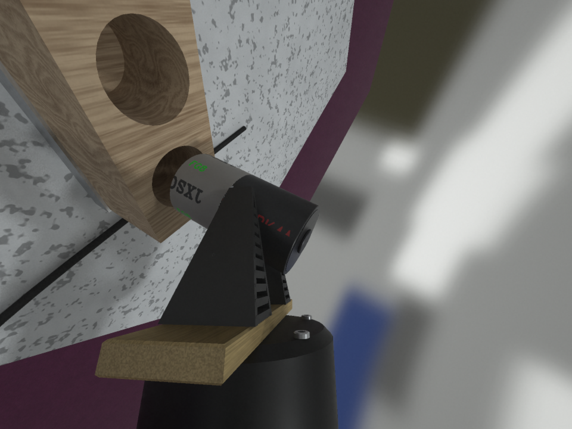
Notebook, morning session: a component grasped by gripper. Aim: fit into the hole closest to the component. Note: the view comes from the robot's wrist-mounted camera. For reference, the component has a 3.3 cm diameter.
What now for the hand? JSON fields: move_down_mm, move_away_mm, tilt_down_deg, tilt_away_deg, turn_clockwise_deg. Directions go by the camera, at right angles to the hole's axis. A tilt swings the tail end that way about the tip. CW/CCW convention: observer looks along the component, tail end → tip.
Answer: {"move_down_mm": 0.3, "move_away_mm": 0.0, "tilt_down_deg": 0, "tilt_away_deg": 0, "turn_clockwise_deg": 0}
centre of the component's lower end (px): (198, 185)
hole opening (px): (183, 177)
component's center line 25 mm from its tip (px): (237, 205)
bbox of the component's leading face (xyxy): [169, 153, 220, 213]
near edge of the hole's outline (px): (157, 164)
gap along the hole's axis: 10 mm
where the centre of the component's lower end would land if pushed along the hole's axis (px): (183, 177)
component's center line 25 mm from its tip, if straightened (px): (237, 205)
